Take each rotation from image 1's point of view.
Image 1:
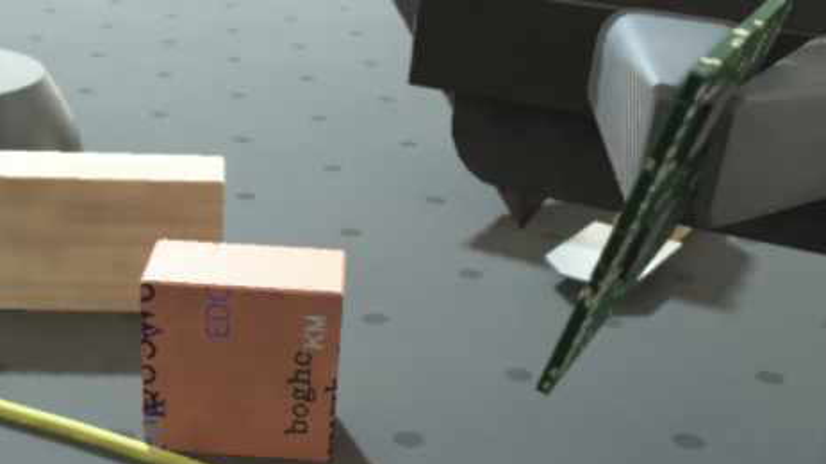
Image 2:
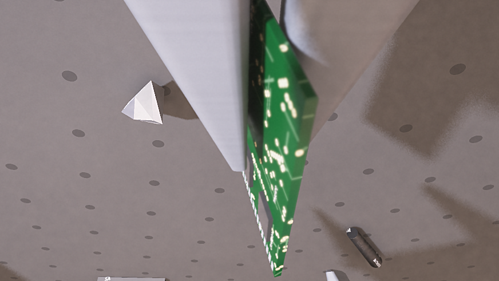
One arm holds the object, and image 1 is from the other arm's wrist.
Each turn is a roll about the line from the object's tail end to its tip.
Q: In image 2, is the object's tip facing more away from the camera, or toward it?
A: away
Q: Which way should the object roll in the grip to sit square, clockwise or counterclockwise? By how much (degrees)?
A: counterclockwise, 14°
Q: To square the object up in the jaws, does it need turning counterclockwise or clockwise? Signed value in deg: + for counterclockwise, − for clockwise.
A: 14
